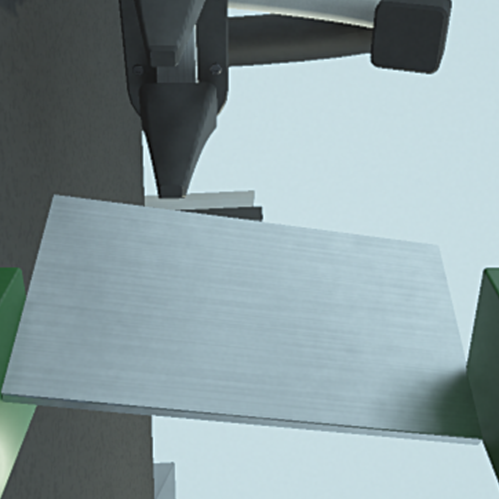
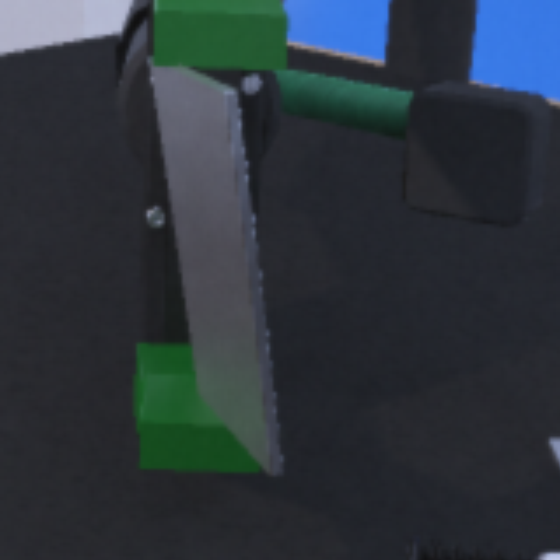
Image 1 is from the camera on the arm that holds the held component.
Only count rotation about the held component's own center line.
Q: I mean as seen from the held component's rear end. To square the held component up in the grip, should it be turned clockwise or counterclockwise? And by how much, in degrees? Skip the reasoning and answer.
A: 10.7° counterclockwise
